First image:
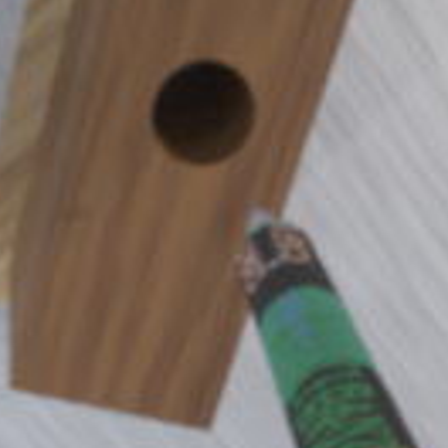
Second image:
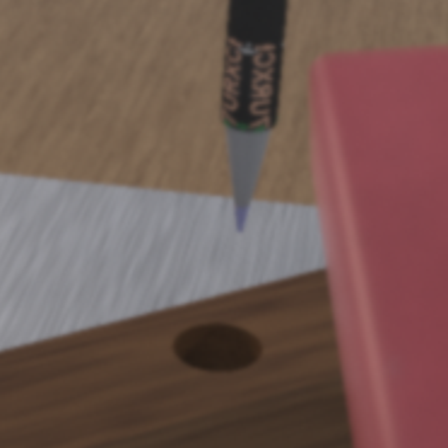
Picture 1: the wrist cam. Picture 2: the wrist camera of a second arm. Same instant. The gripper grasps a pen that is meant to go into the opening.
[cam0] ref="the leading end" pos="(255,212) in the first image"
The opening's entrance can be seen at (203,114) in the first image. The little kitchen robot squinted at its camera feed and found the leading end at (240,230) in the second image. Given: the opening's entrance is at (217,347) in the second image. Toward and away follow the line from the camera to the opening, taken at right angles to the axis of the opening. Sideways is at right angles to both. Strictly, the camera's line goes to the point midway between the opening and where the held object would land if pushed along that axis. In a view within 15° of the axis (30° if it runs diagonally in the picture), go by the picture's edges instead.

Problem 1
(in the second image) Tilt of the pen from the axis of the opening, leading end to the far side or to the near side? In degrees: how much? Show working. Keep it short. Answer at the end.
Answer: If it were straight, the pen would be seen about 62° from end-on
It's seen about 59° from end-on
Its rear end leans 62 - 59 = 3° to the near side, so its leading end points to the far side
So: 3 degrees to the far side

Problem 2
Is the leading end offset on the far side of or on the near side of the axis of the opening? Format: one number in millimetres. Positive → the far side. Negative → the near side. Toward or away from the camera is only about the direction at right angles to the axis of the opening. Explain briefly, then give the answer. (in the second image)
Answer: The second image: leading end at (240,230), opening at (217,347)
The first image: leading end at (255,212), opening at (203,114)
Let g be the gap along the axis, d the offset away from the second image's camera, and s the offset to the right in the second image
s ≈ 3.2 mm
In the second image it looks 22.6 mm out along the axis: 0.85 g + 0.53 d = 22.6
In the first image it looks 17.2 mm out along the axis: 0.25 g + 0.95 d + 0.2 s = 17.2
Solving: g = 18.8 mm, d = 12.5 mm
So: 12.5

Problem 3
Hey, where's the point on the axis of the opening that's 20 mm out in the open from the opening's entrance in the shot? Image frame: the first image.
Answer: (220,143)

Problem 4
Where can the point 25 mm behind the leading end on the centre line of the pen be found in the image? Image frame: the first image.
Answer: (276,260)

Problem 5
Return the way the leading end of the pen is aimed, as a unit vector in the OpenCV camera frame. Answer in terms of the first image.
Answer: [0.02, -0.47, 0.88]

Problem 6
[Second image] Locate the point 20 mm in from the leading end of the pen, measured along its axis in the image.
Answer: (247,140)

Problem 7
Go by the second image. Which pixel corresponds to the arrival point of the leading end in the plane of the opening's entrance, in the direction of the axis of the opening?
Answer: (235,314)

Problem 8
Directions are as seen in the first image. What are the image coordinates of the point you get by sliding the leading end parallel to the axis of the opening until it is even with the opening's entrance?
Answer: (237,179)

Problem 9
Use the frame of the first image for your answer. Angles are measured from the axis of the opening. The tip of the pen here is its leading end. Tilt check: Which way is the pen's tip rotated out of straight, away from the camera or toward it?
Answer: The tip is rotated 3° away from the camera.
